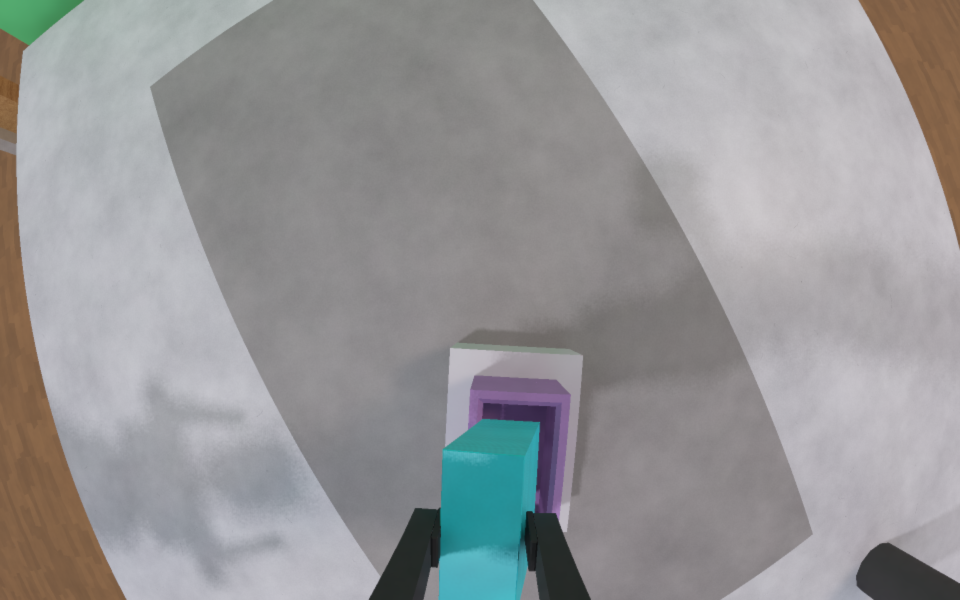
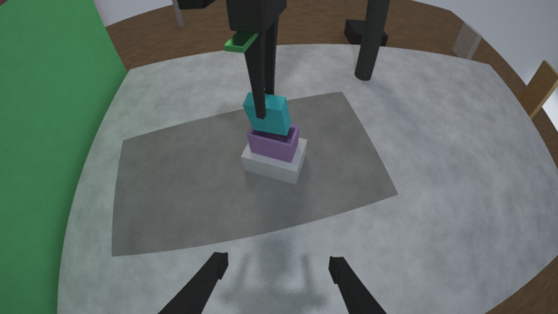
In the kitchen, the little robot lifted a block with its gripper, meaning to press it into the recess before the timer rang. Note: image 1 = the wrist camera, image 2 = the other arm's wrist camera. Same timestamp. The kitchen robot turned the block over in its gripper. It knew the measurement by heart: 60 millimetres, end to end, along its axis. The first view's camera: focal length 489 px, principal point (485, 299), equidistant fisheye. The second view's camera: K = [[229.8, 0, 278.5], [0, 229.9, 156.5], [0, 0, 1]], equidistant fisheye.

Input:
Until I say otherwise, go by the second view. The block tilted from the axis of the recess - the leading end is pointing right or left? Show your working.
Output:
Leading end at (272, 126)
30 mm back along its center line: (268, 114)
If it were straight, that would be at (270, 112)
The difference has a component of 2.7 px left
At about 0.74 px/mm, that's 2.7 / 0.74 = 3.6 mm
Its back end leans asin(3.6 / 30) = 7° that way, so its leading end points right
Answer: right
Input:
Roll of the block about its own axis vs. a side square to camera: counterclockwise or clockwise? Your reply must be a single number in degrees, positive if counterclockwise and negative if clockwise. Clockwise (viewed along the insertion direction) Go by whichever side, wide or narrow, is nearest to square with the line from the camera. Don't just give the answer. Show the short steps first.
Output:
Across its leading end, its midline runs from (256, 123) to (289, 129)
Square to the camera, that would run from (255, 131) to (288, 121)
So it's rolled about 32° clockwise
Answer: -32
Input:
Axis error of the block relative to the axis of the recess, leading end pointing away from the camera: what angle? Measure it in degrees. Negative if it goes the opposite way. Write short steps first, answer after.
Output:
If it were straight, the block would be seen about 40° from end-on
It's seen about 34° from end-on
Its back end leans 40 - 34 = 6° closer to the camera, so its leading end points farther from the camera
Answer: 6
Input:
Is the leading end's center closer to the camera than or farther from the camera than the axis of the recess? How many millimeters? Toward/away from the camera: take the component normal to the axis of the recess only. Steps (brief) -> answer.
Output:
The second view: leading end at (272, 126), recess at (273, 130)
The first view: leading end at (508, 484), recess at (514, 474)
Let g be the gap along the axis, d the offset away from the second view's camera, and s the offset to the right in the second view
s ≈ -1.4 mm
In the second view it looks 5.7 mm out along the axis: 0.63 g + 0.77 d = 5.7
In the first view it looks -3.1 mm across the axis (right is positive): 0.98 d + 0.21 s = -3.1
Solving: g = 12.5 mm, d = -2.9 mm
Answer: 2.9 mm closer
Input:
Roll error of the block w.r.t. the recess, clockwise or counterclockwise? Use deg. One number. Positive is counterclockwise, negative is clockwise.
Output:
1
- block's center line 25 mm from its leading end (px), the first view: (498, 503)
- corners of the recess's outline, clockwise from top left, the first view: (482, 403), (556, 407), (544, 539), (474, 536)
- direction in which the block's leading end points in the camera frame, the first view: [0.17, 0.10, 0.98]
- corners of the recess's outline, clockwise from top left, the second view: (258, 119), (295, 127), (289, 142), (251, 133)
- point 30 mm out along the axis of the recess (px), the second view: (272, 116)
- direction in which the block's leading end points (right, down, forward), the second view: [0.14, 0.42, 0.90]
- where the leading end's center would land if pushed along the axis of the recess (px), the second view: (272, 132)
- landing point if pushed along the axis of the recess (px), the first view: (507, 474)
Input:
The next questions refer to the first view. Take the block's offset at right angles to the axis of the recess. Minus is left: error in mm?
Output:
-3.2 mm
